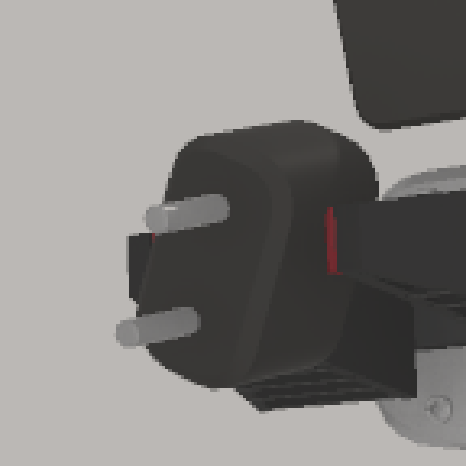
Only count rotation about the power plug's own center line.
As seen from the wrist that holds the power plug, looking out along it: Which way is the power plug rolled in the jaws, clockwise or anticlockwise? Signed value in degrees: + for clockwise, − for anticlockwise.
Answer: -29

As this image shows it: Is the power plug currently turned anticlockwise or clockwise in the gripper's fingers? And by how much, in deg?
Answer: 29 degrees clockwise

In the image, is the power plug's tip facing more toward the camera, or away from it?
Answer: toward

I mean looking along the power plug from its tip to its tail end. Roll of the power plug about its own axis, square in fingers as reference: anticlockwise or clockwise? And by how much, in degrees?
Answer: 29 degrees clockwise

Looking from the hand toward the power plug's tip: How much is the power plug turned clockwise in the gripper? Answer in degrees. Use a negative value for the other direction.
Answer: -29
